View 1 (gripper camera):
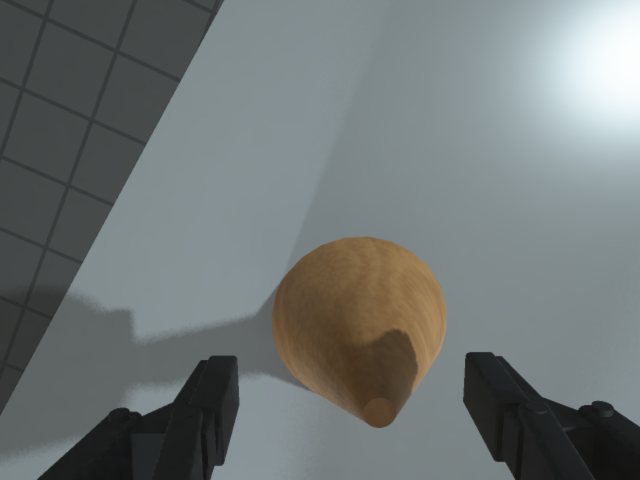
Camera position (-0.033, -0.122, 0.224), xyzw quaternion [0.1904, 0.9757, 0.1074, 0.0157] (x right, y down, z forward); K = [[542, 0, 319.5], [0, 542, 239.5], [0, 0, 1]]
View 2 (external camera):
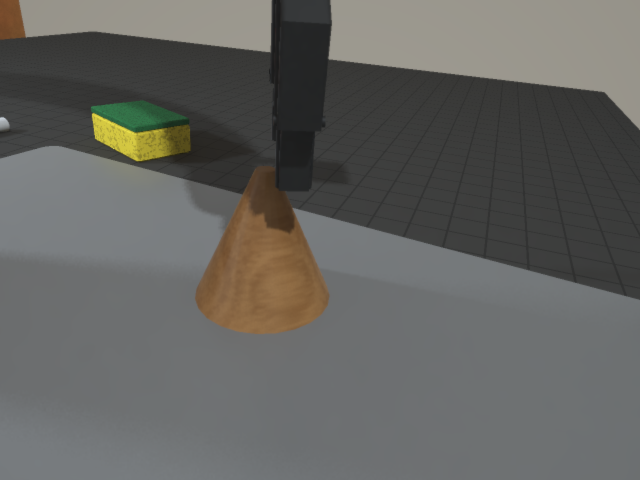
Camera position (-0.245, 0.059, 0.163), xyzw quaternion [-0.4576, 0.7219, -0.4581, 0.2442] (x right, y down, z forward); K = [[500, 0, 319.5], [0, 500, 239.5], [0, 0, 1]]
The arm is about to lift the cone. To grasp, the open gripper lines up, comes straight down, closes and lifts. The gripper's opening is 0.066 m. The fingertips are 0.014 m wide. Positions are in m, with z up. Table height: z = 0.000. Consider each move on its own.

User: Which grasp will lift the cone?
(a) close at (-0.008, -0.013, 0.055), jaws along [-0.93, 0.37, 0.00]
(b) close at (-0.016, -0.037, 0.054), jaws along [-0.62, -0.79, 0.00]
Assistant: (b)

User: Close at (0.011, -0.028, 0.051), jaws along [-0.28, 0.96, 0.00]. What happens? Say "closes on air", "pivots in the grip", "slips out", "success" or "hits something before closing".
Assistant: closes on air
